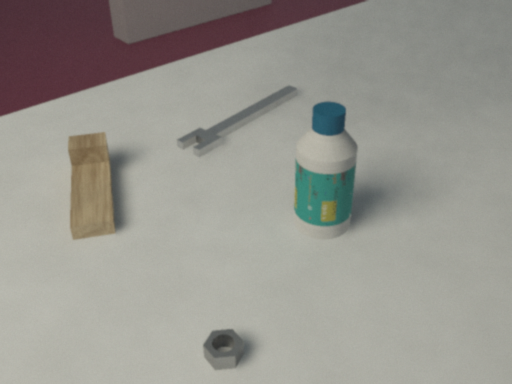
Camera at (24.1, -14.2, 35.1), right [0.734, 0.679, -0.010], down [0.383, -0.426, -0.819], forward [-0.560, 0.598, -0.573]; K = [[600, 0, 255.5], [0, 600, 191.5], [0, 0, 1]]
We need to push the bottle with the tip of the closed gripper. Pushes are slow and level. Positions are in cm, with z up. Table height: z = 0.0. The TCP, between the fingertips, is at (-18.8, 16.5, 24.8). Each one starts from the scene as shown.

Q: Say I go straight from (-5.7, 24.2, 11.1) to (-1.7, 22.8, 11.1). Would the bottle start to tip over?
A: Yes.

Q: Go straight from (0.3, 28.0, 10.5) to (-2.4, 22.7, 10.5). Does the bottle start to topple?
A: Yes
